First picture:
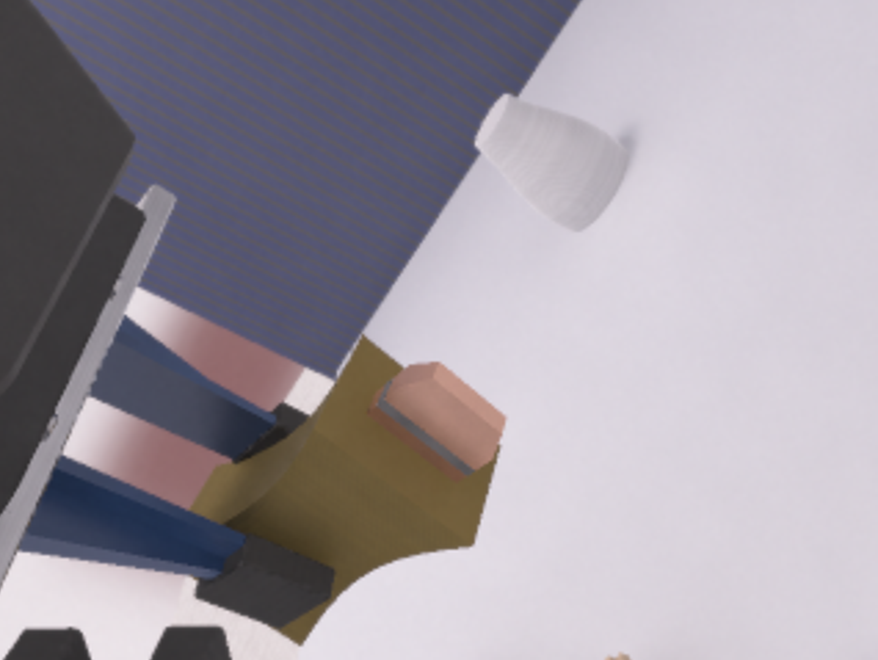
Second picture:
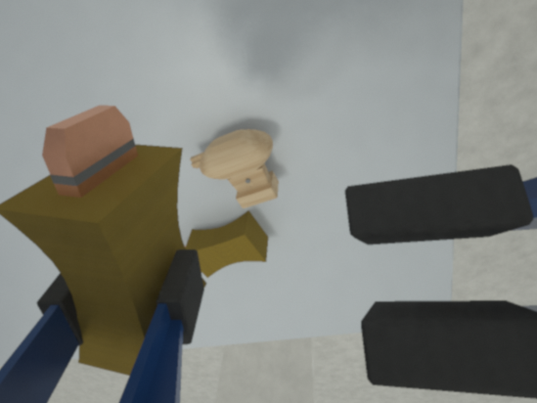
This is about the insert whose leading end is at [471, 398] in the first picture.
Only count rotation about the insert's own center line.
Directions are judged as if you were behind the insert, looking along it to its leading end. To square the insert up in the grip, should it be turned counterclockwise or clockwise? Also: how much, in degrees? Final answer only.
12° clockwise
